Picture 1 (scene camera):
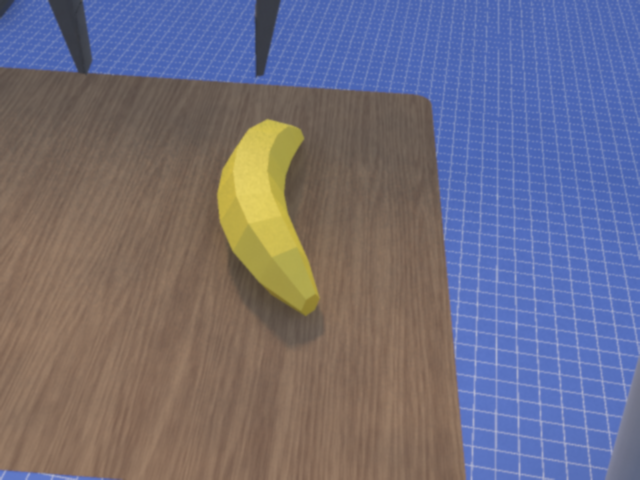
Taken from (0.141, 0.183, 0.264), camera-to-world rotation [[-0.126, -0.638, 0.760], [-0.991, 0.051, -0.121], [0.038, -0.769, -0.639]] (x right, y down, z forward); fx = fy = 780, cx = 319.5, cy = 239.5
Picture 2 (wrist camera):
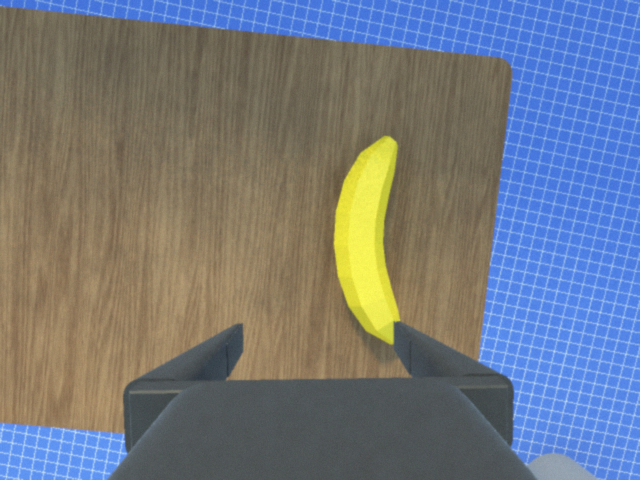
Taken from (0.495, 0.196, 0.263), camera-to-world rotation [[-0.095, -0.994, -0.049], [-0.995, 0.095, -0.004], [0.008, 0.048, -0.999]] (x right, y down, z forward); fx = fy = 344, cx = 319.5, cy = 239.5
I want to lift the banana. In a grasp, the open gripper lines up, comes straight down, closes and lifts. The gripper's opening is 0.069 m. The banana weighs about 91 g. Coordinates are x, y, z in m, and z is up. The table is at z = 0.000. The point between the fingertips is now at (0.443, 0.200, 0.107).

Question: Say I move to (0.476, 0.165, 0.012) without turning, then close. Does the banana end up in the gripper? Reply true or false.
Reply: true

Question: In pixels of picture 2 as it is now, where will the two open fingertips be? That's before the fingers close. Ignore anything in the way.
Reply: (315, 245) and (409, 244)

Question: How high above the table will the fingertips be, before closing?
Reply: 0.012 m

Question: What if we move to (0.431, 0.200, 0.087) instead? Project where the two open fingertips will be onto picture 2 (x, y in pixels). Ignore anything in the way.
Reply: (254, 346) and (386, 344)

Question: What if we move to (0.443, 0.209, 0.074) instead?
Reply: (240, 319) and (364, 317)

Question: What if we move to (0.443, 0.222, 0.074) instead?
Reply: (217, 320) and (341, 319)

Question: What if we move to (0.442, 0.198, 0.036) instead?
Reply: (269, 302) and (373, 301)

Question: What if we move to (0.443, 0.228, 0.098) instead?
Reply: (189, 336) and (331, 334)

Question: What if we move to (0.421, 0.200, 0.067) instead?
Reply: (262, 350) and (381, 349)

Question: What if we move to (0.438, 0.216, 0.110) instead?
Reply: (208, 353) and (361, 351)
